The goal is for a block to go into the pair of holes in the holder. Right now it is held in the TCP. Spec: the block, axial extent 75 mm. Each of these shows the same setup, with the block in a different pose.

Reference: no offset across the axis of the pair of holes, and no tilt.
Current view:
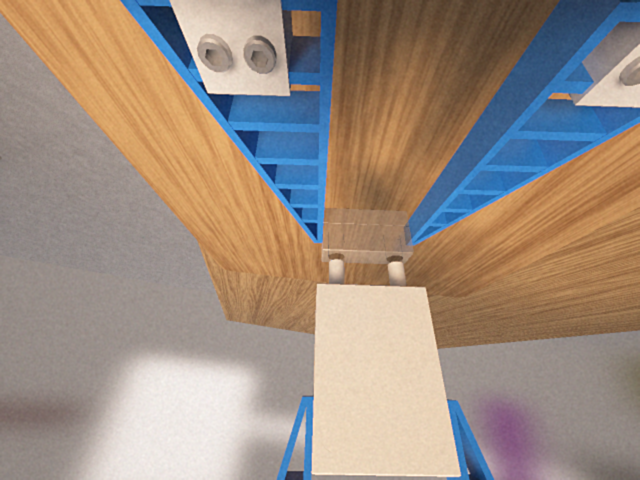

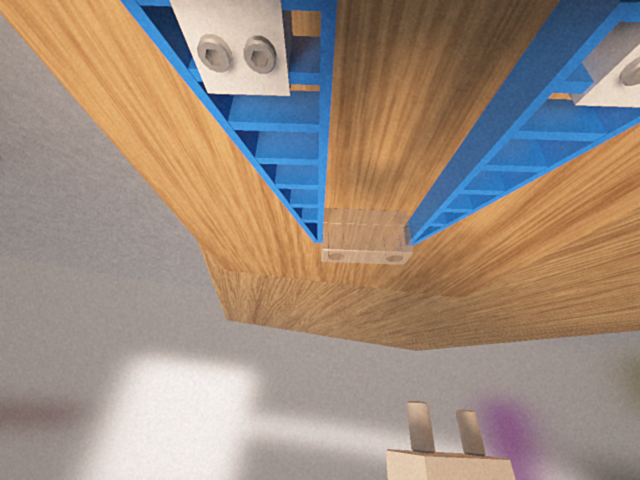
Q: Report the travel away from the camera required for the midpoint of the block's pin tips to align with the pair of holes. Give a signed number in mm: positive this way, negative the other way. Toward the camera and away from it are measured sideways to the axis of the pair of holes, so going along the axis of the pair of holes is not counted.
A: -8.3

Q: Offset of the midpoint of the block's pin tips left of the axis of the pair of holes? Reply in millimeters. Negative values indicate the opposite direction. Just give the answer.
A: -23.4

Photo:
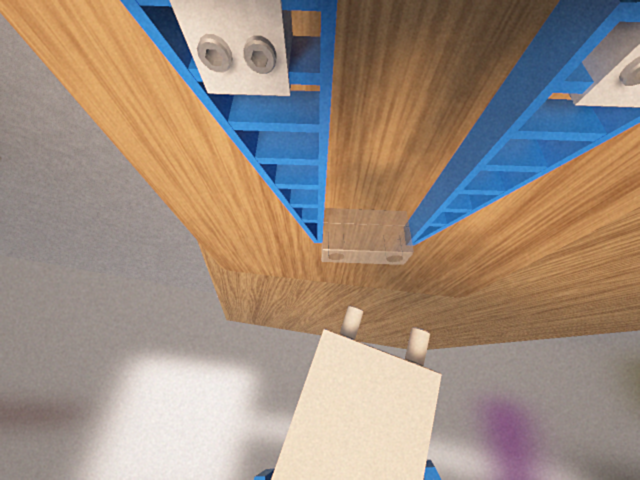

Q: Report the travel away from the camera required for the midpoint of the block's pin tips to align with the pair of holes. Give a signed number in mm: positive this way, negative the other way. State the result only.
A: -4.1

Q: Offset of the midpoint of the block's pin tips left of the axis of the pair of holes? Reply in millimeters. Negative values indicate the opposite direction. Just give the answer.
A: -7.2

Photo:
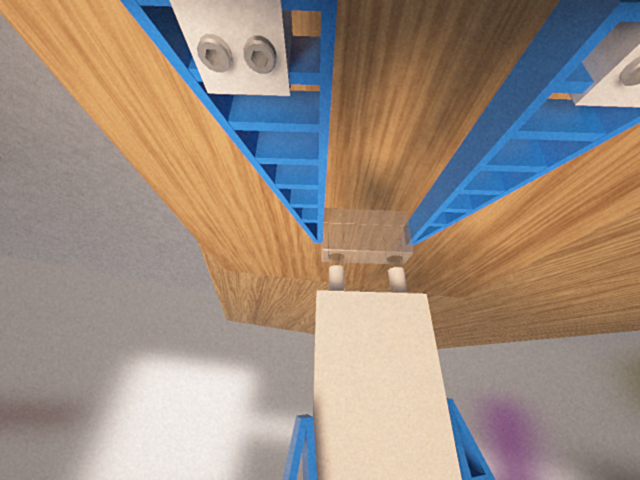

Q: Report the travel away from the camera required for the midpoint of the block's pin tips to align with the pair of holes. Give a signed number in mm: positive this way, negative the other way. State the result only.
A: -0.3

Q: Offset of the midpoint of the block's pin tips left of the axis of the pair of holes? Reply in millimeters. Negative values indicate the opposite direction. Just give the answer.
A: 0.1

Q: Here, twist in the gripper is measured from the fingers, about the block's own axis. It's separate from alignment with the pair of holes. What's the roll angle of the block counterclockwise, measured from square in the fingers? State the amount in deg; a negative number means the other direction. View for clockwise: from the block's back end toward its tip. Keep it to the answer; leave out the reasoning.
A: 11

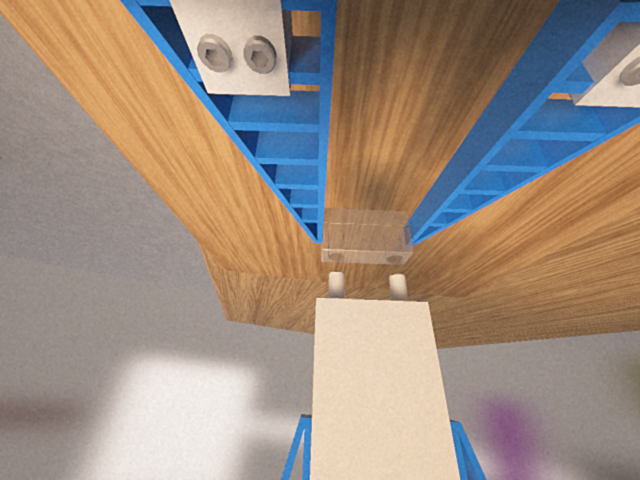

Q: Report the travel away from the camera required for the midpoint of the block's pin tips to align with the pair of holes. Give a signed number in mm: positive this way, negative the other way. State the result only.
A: -0.1

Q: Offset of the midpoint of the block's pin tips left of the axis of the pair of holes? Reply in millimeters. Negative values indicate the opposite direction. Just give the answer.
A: 0.0

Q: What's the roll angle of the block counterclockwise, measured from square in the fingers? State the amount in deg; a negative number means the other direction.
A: 0

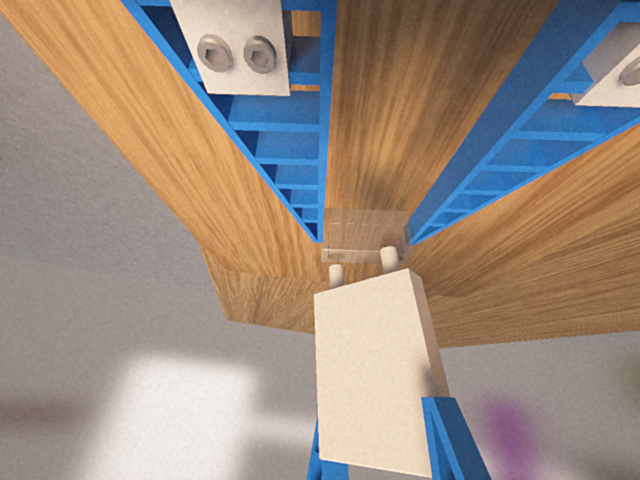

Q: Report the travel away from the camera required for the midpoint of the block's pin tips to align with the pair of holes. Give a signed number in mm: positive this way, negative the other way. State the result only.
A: 2.1

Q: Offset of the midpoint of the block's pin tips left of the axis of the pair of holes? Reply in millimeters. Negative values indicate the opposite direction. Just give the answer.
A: 2.5

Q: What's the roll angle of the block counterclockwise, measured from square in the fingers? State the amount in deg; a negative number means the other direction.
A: -19

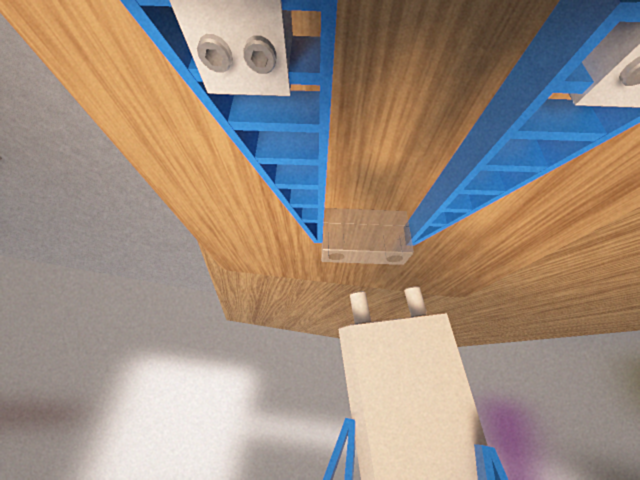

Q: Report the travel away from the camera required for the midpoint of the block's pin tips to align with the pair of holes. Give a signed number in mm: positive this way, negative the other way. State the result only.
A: -5.5

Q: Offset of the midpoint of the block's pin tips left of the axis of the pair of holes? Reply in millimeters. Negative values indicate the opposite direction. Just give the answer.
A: -7.9

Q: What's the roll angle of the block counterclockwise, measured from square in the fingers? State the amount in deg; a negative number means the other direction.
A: -26

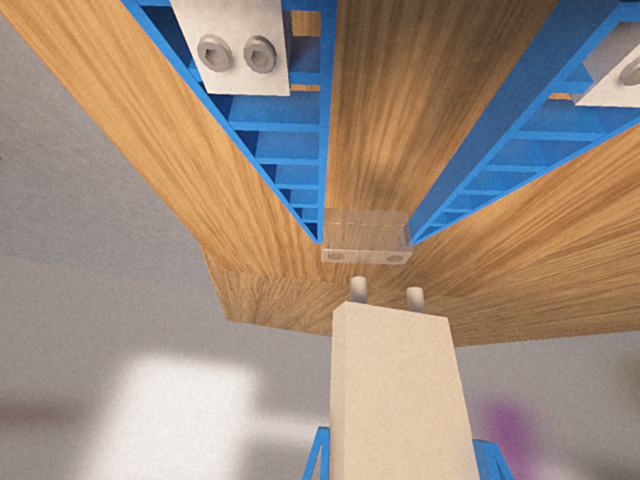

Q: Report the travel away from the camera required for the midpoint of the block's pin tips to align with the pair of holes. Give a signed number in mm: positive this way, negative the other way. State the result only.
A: -2.2

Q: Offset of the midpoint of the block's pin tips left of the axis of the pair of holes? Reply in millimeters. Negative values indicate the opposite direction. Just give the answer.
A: -8.8

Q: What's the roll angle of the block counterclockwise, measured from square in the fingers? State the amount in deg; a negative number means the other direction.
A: -21
